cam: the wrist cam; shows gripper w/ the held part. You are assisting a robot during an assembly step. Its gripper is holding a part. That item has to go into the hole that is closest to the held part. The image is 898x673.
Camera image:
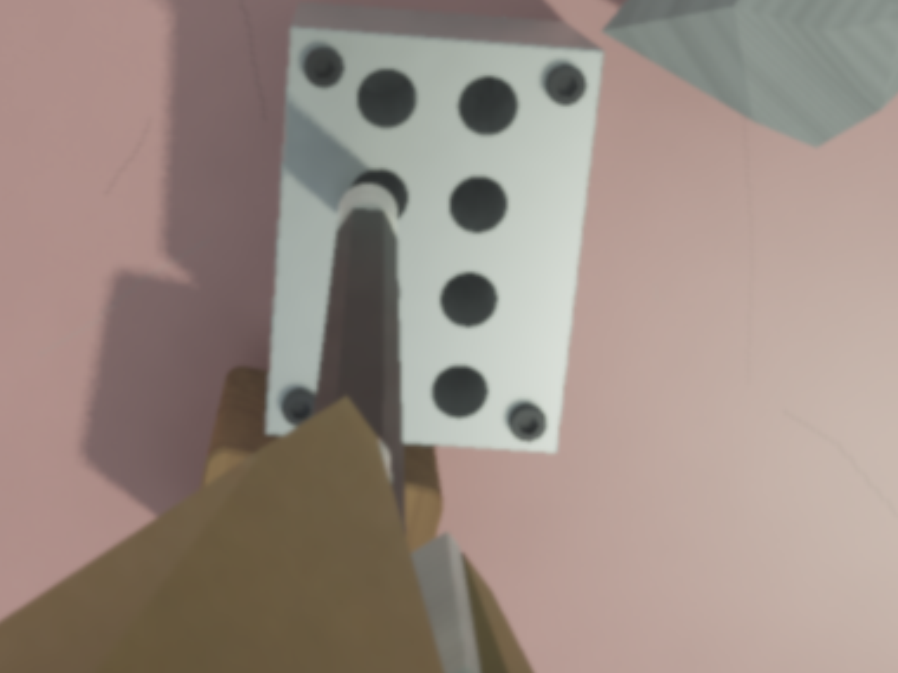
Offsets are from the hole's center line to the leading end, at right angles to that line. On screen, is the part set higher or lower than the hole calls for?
lower
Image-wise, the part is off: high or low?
Low
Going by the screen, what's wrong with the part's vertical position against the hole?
It's low
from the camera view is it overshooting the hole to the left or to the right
to the left
